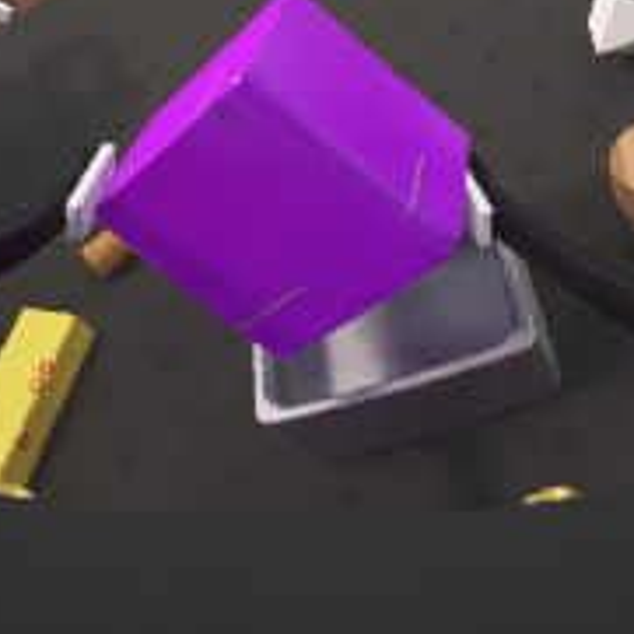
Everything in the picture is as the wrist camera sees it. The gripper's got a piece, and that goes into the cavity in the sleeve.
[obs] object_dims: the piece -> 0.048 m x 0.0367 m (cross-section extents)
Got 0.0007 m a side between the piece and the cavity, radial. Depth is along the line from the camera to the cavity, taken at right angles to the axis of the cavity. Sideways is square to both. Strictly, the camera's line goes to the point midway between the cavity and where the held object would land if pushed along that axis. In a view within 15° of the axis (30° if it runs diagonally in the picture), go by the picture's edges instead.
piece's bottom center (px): (376,250)
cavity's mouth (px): (377,298)
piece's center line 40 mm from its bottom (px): (215,120)
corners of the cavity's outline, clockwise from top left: (264,261), (474,191), (515,335), (270,407)
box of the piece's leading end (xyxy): [277, 131, 470, 365]
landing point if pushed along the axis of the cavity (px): (402,286)
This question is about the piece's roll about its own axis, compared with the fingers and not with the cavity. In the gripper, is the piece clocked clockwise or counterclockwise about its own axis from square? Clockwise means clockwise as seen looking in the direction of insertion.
clockwise
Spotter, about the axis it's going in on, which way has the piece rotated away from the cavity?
Clockwise
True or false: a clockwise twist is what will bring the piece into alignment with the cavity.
False
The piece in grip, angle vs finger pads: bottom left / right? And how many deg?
right, 49°
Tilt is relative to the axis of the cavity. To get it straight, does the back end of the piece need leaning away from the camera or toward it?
Toward the camera
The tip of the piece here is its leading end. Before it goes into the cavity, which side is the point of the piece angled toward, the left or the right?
It's angled toward the right.
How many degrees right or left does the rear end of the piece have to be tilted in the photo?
15° right.
